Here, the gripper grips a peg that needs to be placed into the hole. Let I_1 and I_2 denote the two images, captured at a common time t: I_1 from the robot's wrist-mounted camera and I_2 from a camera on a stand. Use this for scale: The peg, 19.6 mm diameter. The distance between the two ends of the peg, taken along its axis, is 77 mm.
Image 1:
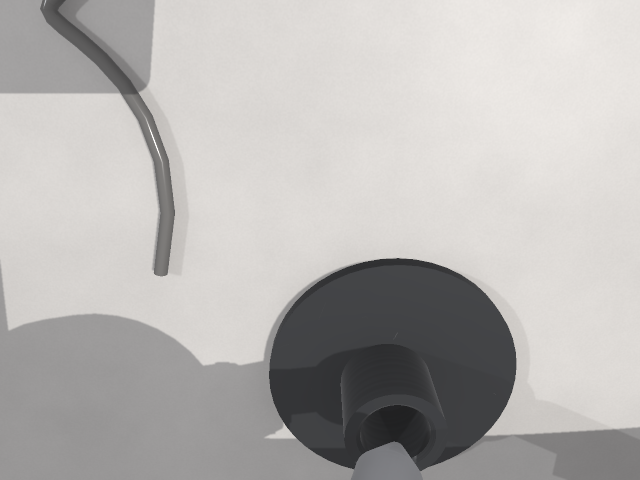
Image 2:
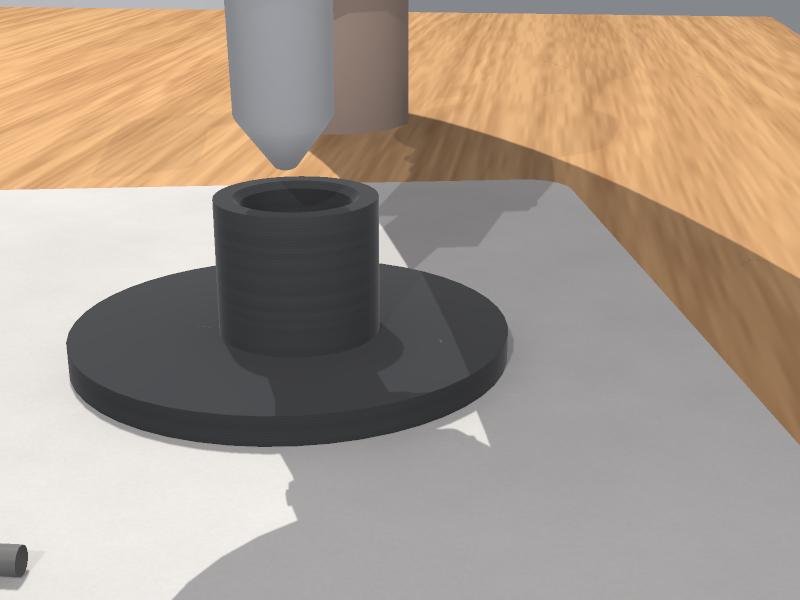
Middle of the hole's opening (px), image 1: (396, 437)
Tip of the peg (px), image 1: (395, 448)
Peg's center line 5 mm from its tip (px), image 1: (392, 460)
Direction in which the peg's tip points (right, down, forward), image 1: [0.31, -0.32, 0.89]
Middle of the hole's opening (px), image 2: (295, 195)
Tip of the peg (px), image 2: (285, 163)
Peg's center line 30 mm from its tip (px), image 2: (279, 22)
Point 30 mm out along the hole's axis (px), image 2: (291, 44)
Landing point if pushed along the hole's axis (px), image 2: (286, 197)
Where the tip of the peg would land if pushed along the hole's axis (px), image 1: (392, 432)
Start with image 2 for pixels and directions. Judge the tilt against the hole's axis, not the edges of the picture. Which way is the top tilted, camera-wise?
Toward the camera.
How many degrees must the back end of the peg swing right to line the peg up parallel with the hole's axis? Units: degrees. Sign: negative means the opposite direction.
0
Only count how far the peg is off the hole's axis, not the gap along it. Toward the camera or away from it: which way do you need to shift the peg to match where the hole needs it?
Away
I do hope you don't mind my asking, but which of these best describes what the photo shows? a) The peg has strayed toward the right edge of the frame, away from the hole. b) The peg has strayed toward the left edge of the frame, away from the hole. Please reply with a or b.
b
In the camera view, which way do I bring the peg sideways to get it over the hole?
To the right
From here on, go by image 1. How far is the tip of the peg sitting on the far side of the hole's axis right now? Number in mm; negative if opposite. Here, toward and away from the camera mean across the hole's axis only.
-2.0
